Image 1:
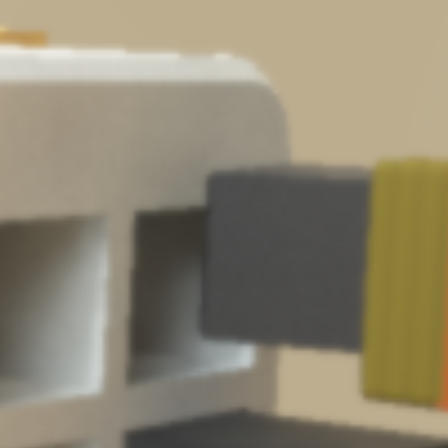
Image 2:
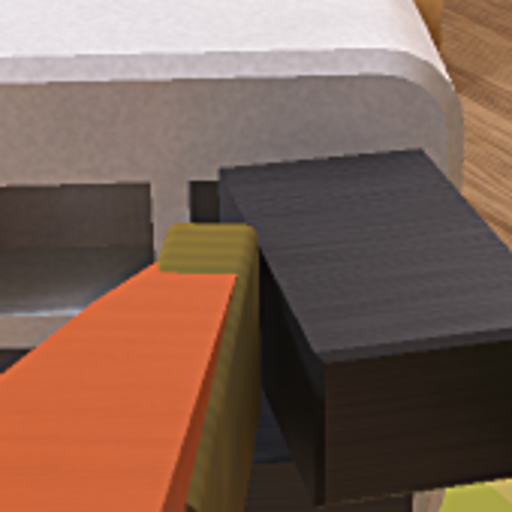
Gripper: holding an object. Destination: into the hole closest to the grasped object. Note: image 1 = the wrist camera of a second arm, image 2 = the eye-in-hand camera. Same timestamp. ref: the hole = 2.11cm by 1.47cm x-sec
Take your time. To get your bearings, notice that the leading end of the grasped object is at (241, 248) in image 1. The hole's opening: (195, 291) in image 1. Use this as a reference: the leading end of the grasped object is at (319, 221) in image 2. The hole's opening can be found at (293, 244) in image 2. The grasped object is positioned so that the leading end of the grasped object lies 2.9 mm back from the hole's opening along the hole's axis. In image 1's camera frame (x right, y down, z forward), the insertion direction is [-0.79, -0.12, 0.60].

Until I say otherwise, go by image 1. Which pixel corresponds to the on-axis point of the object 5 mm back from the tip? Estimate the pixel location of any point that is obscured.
(297, 252)
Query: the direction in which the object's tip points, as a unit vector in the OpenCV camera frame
[-0.89, -0.10, 0.44]
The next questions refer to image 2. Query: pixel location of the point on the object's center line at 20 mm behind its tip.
(376, 312)
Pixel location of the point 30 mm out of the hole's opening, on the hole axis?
(313, 396)
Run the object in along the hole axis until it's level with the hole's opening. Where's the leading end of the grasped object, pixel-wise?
(317, 209)
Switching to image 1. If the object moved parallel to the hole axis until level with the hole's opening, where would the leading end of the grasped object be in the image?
(212, 245)
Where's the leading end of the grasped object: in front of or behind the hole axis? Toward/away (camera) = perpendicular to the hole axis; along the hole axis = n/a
behind
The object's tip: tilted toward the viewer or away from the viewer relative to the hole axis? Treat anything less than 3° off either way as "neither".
toward
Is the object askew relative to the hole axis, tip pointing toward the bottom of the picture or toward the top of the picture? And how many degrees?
1° down
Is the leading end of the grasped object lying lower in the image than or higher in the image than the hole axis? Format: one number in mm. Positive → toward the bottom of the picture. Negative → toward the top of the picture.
-4.1
